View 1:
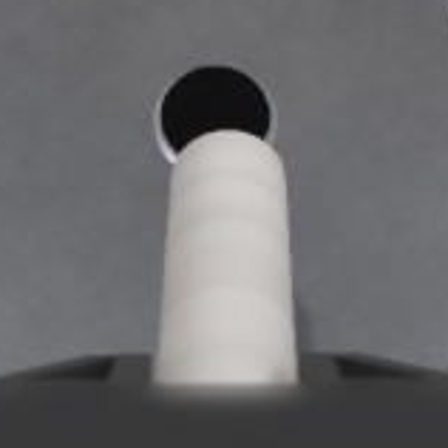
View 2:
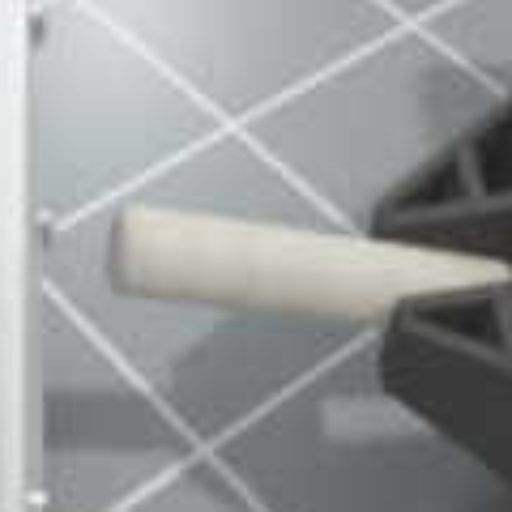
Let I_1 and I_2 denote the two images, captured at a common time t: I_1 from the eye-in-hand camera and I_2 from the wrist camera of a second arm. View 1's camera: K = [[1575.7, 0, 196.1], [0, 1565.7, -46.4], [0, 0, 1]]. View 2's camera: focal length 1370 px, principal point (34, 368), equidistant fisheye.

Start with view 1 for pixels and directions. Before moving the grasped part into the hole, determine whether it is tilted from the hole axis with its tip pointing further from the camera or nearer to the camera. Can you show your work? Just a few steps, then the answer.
Tip at (228, 176)
20 mm back along its center line: (226, 338)
If it were straight, that would be at (230, 276)
The difference has a component of 65.1 px further from the camera
At about 14.94 px/mm, that's 65.1 / 14.94 = 4.4 mm
Its rear end leans asin(4.4 / 20) = 13° that way, so its tip points nearer to the camera
=> nearer

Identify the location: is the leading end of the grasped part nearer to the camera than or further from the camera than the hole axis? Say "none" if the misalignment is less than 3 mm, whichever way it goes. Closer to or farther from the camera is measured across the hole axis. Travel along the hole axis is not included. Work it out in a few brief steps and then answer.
View 1: tip at (228, 176), hole at (215, 121)
View 2: tip at (113, 249), hole at (34, 243)
Let g be the gap along the axis, d the offset away from view 1's camera, and s the offset to the right in view 1
s ≈ 0.9 mm
In view 1 it looks 4.1 mm out along the axis: 0.28 g + 0.96 d - 0.01 s = 4.1
In view 2 it looks 7.4 mm out along the axis: 1.0 g + 0.02 d + 0.02 s = 7.4
Solving: g = 7.3 mm, d = 2.1 mm
=> none

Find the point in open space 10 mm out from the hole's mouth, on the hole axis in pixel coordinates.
(215, 159)

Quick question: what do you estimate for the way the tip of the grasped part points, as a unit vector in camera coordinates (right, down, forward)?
[0.02, -0.39, 0.92]

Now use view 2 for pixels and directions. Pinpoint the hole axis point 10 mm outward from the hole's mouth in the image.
(142, 241)

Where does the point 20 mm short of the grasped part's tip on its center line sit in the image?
(312, 276)

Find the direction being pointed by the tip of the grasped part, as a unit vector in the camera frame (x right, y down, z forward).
[-0.98, -0.12, -0.15]

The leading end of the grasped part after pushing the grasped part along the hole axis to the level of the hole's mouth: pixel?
(35, 250)

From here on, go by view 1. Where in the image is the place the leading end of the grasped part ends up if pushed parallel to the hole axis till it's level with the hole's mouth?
(227, 147)
